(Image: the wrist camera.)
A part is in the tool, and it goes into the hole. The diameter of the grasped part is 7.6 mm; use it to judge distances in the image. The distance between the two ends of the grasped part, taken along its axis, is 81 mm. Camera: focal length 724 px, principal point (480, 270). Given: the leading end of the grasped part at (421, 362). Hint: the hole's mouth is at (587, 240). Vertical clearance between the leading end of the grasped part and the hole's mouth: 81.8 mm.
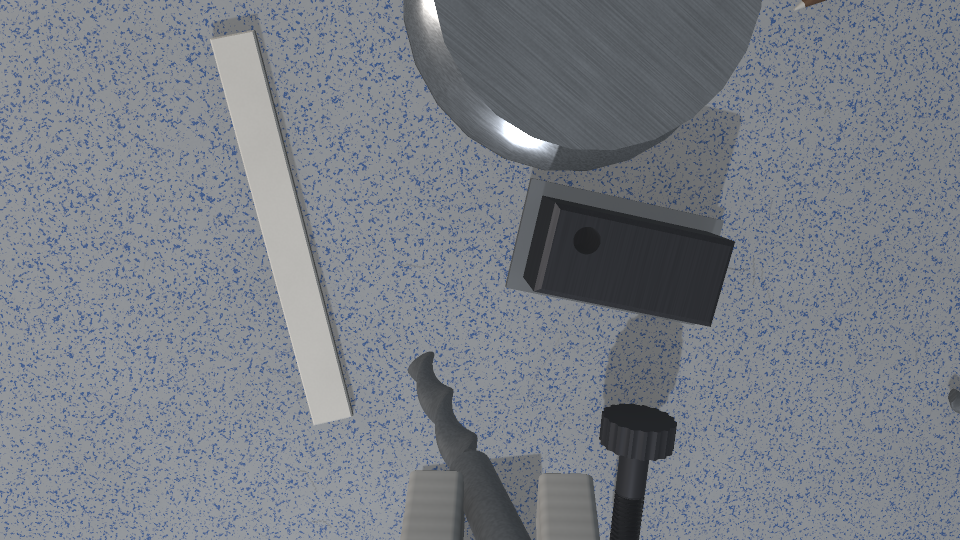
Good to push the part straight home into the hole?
No. Tilt the part's back end 10.1° to the left and 6.5° toward the top of the picture, pivoting on its leading end. Move the part 58.7 mm to the right and 15.0 mm toward the top of the picture. Then push it straight in.
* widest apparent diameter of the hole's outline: 28 px
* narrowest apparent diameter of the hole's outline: 27 px
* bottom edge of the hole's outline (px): (586, 254)
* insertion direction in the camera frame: [-0.09, -0.20, 0.98]
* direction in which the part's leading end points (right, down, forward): [-0.27, -0.30, 0.92]
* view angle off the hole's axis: 16.4°
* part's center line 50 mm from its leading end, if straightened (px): (425, 459)
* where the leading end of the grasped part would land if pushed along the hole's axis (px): (417, 286)
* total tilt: 12.0°
